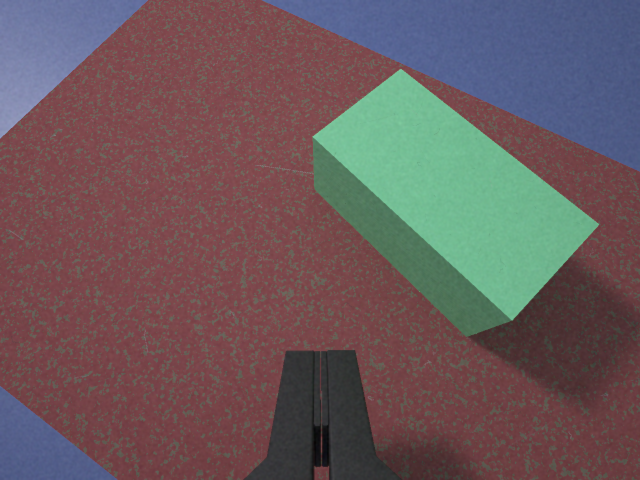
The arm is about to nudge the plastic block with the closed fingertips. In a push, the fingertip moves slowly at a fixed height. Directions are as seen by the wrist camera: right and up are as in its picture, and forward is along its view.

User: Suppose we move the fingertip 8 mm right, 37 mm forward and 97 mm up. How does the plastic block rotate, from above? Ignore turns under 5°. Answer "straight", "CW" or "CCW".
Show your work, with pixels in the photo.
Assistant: The push goes from [320, 370] to [340, 117].
In the photo, it goes mostly up.
The center of mass is at [433, 204]. Projected to the push's height, it's at [443, 187].
The push's line passes left of the center of mass.
Pushing up, left of the center of mass, turns it clockwise.
Answer: CW

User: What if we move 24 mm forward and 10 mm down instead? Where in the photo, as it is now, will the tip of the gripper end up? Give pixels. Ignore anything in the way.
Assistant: [320, 375]

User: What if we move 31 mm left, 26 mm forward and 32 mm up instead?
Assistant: [243, 271]

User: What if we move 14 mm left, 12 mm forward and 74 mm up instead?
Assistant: [283, 160]

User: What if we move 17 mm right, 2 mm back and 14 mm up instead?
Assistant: [372, 331]

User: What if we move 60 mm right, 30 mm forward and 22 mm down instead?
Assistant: [465, 398]
